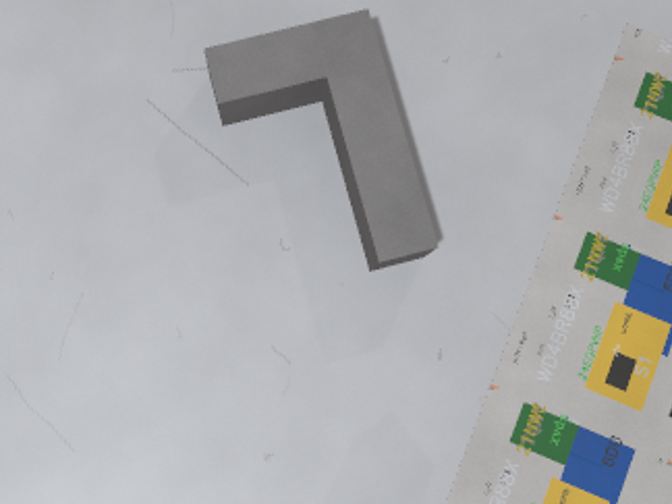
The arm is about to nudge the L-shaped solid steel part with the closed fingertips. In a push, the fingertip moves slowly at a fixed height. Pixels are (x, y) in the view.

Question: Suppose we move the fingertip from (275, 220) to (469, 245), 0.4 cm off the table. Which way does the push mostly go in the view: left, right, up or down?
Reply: right

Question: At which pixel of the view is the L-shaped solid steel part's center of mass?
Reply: (336, 122)

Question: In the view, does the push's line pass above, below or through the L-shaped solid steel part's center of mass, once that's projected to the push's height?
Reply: Below it

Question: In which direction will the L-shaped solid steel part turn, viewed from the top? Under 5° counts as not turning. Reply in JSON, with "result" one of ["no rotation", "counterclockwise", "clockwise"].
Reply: {"result": "counterclockwise"}
